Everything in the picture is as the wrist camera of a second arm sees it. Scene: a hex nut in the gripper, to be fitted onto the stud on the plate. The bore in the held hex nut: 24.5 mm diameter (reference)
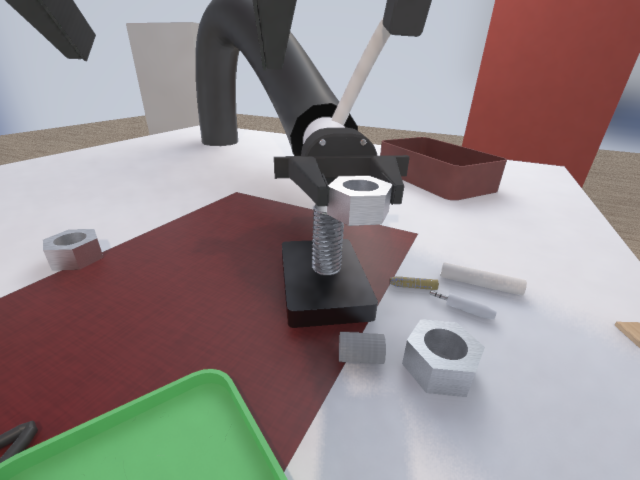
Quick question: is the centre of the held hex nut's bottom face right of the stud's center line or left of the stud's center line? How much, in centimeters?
2.09 cm right
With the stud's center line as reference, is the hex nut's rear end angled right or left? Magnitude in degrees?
0.1° left
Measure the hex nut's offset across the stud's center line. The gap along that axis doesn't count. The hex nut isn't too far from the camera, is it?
No, it isn't.
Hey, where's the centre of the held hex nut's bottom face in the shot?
(358, 213)
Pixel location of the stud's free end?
(329, 206)
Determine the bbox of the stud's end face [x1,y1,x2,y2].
[314, 201, 343, 212]
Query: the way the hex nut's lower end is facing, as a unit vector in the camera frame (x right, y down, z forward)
[-0.02, 0.87, 0.48]
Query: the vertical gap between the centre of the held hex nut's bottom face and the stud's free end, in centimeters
0.14
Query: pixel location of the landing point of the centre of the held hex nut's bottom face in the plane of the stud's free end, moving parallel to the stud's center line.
(358, 215)
